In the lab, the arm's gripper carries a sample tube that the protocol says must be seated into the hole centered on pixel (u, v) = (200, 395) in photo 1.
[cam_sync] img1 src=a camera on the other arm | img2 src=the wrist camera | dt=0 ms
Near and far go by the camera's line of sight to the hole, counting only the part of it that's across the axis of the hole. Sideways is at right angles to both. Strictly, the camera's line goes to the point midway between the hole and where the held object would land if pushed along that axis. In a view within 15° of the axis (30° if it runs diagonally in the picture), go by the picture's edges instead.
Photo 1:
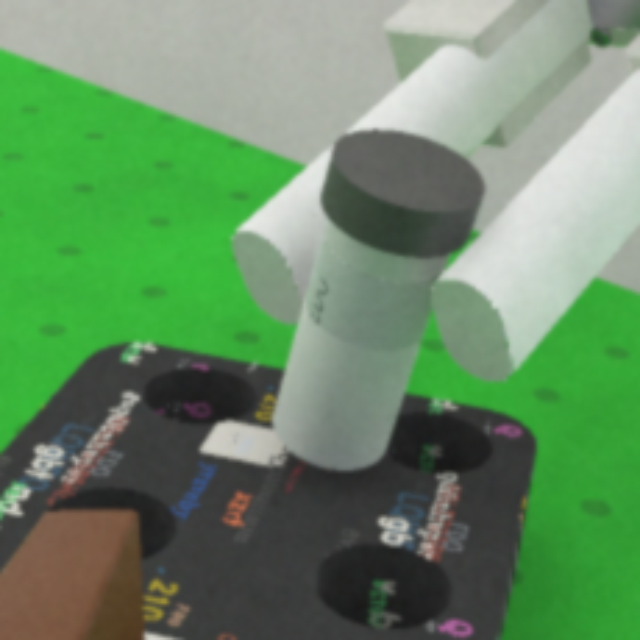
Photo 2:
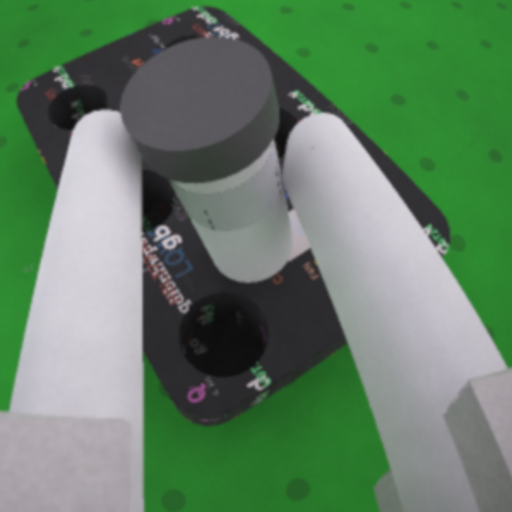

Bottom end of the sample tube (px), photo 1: (329, 434)
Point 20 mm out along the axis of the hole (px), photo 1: (205, 303)
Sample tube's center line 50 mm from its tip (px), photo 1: (399, 202)
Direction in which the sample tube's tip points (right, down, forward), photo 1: [-0.24, 0.81, 0.53]
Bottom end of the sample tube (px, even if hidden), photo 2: (252, 244)
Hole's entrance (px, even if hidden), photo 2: (366, 240)
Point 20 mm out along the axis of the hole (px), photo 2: (386, 200)
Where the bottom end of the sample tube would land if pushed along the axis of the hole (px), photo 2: (251, 255)
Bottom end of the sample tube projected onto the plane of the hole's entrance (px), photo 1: (326, 461)

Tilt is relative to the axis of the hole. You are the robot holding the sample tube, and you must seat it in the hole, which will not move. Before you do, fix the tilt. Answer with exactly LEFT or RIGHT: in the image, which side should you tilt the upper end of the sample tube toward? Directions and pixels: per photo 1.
LEFT

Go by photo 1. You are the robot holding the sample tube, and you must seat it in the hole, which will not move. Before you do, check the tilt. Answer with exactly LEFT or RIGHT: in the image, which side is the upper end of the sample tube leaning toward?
RIGHT

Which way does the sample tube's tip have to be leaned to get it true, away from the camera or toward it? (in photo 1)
Toward

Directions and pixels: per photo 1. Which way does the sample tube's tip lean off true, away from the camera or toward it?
Away

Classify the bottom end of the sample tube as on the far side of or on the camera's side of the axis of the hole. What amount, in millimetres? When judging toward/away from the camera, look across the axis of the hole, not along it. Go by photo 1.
Camera's side, 21 mm

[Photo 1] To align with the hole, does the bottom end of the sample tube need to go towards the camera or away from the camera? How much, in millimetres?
Away, 21 mm

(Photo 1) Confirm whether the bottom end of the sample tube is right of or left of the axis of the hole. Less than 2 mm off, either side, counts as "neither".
Right

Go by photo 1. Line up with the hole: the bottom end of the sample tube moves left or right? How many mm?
Left, 25 mm

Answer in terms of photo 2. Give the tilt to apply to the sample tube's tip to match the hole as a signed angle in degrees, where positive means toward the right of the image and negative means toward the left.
-11°

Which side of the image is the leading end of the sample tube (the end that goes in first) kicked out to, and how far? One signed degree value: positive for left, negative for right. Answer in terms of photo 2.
-11°

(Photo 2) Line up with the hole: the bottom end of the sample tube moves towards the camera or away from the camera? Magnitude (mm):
Away, 15 mm

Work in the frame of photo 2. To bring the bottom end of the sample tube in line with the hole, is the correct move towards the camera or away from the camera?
Away
